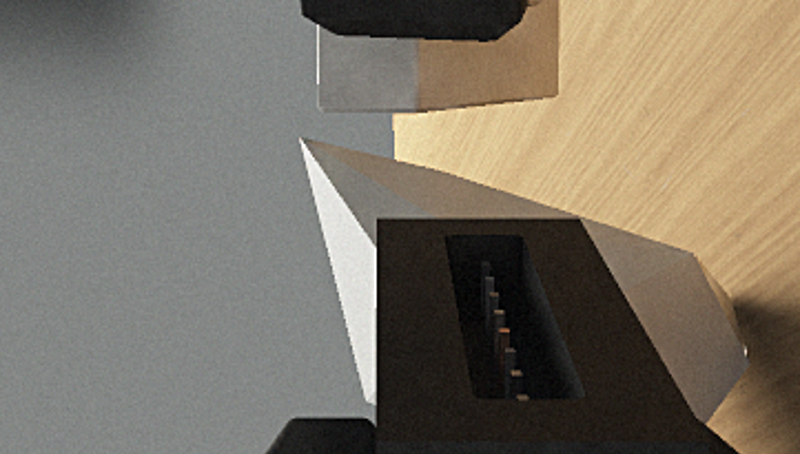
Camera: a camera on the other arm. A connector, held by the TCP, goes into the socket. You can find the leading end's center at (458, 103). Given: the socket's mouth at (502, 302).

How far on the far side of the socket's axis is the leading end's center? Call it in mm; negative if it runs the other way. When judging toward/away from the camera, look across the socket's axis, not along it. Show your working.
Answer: Leading end at (458, 103), socket at (502, 302)
Gap along the axis ≈ 15.2 mm
Pushed straight in, it lands at (454, 300)
Its miss has a component of 0.0 px away from the camera
Scale that way ≈ 4.26 px/mm
Offset = 0.0 / 4.26 = 0.0 mm
So: 0.0
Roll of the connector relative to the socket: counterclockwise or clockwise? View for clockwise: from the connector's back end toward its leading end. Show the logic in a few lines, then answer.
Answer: Across its leading end, its midline runs from (414, 103) to (502, 104)
Matched to the socket, that would run from (412, 104) to (503, 103)
So it's rolled about 21° clockwise
So: Clockwise
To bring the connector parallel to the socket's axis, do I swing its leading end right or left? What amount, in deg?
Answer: 1° left
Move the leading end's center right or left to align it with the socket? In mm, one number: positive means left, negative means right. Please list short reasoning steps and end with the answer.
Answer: Leading end at (458, 103), socket at (502, 302)
Gap along the axis ≈ 15.2 mm
Pushed straight in, it lands at (454, 300)
Its miss has a component of 47.7 px left
Scale that way ≈ 13.17 px/mm
Offset = 47.7 / 13.17 = 3.6 mm
So: -3.6
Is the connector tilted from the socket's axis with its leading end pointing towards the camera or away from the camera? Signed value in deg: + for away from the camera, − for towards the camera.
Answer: -8
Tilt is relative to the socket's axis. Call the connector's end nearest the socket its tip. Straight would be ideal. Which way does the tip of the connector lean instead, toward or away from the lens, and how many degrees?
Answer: Toward the lens, 8°
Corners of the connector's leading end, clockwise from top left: (314, 112), (484, 97), (559, 97), (418, 113)
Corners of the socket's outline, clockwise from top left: (443, 235), (522, 235), (587, 399), (473, 399)
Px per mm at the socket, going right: 13.2
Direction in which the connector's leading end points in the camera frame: [0.00, 0.99, 0.13]
